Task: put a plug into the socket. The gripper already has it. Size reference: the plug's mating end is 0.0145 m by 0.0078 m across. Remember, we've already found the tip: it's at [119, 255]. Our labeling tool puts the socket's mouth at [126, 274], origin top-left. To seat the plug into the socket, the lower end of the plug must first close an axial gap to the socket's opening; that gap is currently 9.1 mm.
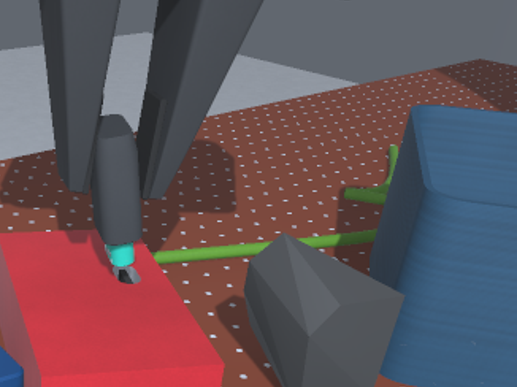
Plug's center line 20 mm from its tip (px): [115, 199]
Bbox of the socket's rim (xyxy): [112, 265, 140, 283]
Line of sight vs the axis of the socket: 65°
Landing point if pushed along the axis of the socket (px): [117, 281]
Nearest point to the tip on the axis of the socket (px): [128, 249]
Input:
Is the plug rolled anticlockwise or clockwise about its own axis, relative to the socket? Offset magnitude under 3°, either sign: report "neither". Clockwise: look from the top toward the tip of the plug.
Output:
neither
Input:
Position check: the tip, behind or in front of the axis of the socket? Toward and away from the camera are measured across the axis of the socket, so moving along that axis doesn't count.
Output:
In front
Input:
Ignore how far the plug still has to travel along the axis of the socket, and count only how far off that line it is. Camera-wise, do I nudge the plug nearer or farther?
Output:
farther
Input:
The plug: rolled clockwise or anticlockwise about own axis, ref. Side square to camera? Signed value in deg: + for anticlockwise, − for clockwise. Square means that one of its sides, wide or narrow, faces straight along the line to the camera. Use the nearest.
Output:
12
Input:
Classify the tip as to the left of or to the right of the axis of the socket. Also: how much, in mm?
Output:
2.7 mm left
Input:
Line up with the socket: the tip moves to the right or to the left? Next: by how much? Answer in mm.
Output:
2.7 mm right
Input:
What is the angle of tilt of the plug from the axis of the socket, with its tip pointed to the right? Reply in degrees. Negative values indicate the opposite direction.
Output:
8
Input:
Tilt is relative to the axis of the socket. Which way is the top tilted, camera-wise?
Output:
Toward the camera.
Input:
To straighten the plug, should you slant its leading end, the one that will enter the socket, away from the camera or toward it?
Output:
toward
